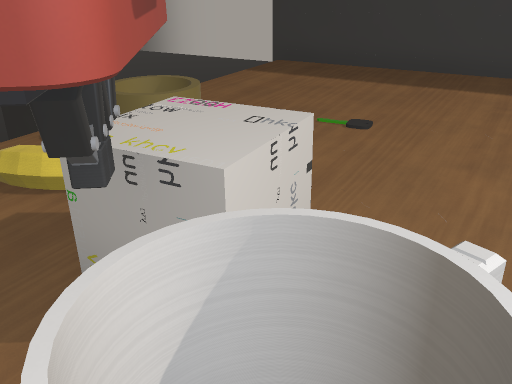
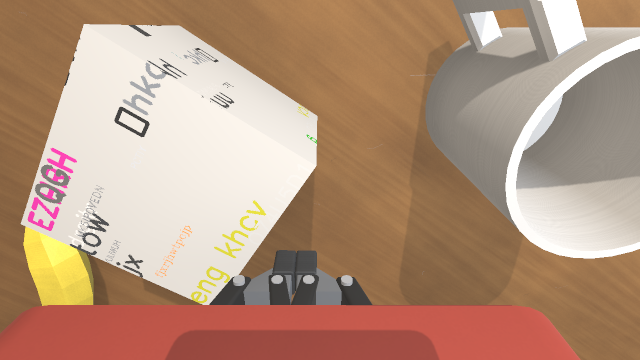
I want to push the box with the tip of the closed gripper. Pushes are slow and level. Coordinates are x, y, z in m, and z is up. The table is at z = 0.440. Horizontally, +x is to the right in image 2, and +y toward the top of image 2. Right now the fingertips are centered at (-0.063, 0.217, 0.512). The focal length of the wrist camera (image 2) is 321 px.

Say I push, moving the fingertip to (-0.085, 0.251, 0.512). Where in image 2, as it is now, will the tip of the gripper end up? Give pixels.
(241, 197)

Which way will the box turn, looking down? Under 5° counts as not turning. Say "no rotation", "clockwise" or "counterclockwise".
counterclockwise

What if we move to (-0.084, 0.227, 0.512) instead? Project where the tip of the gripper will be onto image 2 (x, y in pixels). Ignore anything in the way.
(249, 242)

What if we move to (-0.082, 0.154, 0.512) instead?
(265, 353)

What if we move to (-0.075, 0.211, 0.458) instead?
(283, 212)

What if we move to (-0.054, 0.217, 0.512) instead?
(317, 261)

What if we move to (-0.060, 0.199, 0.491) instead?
(305, 263)

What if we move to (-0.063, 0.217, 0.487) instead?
(299, 230)
